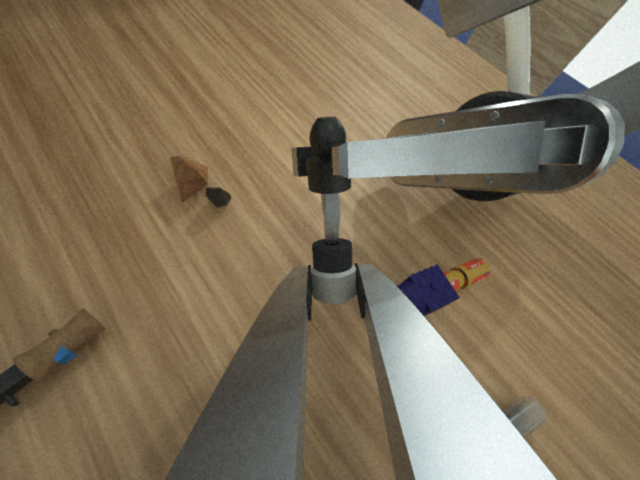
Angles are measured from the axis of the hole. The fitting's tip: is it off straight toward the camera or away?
Away, by 11°.
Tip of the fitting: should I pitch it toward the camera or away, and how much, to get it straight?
Toward, 11°
